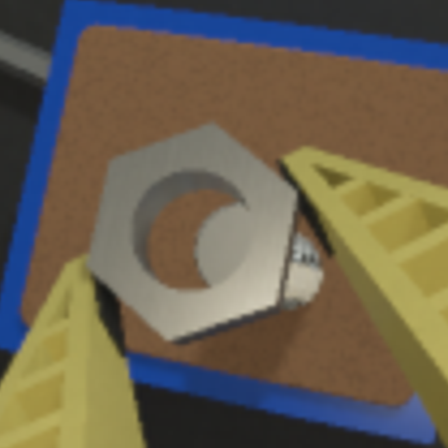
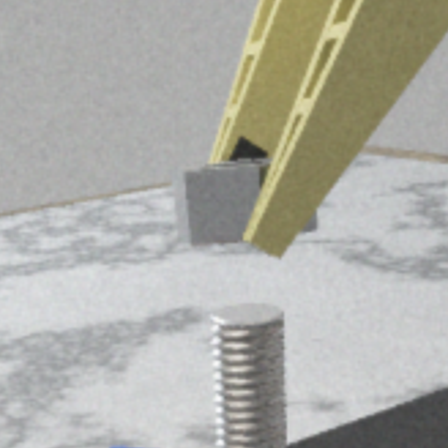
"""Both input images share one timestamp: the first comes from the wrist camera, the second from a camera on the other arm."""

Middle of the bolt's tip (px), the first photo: x=241, y=250
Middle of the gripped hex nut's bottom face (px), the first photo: x=203, y=245
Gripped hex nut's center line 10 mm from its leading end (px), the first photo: x=194, y=234
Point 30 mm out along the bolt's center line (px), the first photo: x=199, y=229
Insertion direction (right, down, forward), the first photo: [0.36, 0.19, 0.91]
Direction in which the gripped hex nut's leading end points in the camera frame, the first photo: [0.27, 0.24, 0.93]
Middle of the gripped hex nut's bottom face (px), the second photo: x=246, y=234
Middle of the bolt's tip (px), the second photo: x=247, y=312
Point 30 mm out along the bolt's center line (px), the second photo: x=241, y=162
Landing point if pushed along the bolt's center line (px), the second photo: x=249, y=315
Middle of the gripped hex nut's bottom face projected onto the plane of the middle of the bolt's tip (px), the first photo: x=226, y=255

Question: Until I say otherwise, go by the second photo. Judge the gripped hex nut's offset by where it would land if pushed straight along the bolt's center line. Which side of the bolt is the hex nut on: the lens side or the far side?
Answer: the lens side

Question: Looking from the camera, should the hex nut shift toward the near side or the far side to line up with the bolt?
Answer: Far side

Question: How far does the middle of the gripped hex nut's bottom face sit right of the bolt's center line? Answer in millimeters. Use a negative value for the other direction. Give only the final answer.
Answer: 0.4

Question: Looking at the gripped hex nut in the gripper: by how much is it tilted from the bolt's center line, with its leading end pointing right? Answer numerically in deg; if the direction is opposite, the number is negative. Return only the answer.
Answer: 2

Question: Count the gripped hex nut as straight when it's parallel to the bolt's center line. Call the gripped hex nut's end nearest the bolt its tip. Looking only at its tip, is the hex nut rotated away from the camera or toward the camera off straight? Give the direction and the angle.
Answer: Toward the camera, 6°

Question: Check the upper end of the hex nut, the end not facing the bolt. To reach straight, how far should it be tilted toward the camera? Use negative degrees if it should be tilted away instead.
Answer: 6°

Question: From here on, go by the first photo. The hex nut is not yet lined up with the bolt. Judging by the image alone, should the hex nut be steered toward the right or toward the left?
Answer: Toward the right

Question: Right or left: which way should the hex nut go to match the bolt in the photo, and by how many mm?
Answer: Right, 2.4 mm
